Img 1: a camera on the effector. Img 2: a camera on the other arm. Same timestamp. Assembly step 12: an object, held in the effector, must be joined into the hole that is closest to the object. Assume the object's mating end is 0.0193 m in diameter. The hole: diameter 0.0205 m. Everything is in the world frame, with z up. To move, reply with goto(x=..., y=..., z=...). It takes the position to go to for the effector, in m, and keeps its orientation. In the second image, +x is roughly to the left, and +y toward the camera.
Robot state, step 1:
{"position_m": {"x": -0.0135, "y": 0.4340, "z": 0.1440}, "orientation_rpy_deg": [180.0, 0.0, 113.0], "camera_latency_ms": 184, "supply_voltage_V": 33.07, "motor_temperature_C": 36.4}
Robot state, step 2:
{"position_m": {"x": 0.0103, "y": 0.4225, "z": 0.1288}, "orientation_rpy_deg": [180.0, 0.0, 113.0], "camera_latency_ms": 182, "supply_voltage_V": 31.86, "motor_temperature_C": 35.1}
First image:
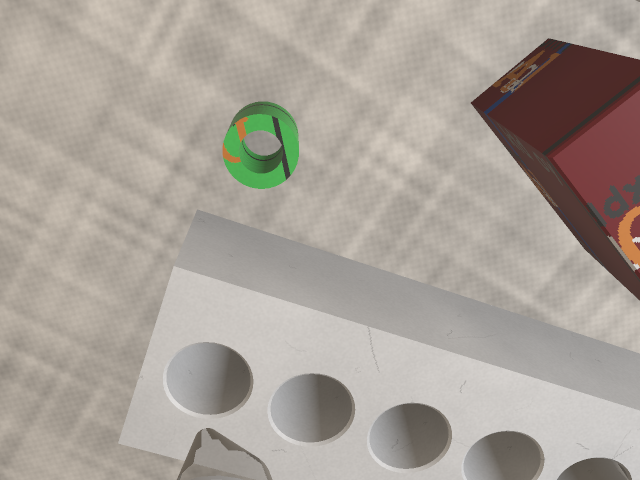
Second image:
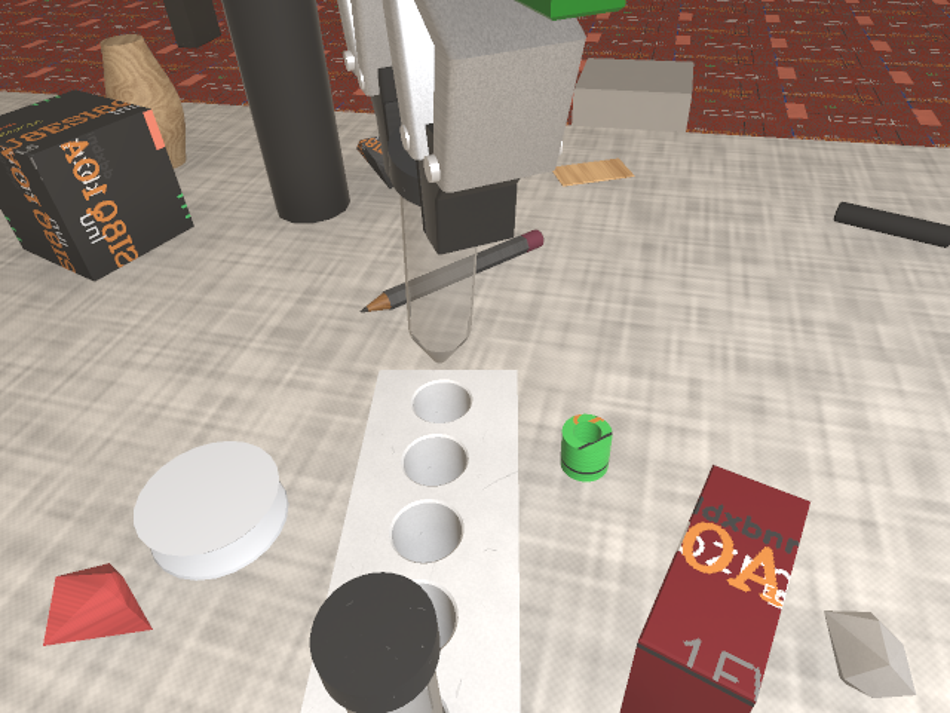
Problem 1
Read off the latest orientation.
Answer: [180.0, 0.0, 113.0]
